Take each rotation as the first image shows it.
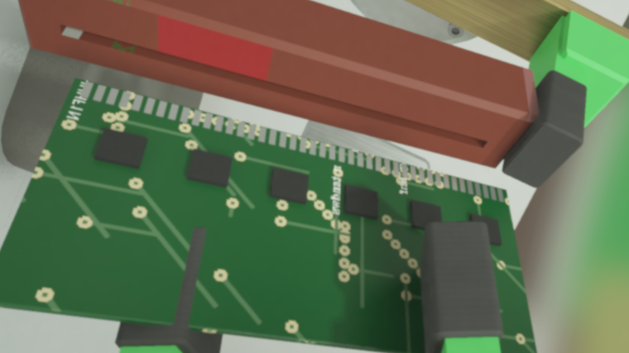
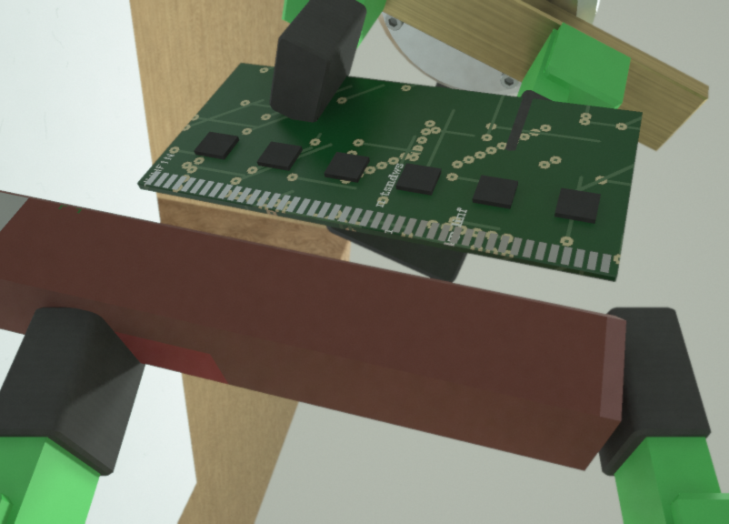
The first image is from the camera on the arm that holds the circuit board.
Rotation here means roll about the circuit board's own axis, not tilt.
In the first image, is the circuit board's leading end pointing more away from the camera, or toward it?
Away

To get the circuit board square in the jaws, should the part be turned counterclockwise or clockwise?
Counterclockwise
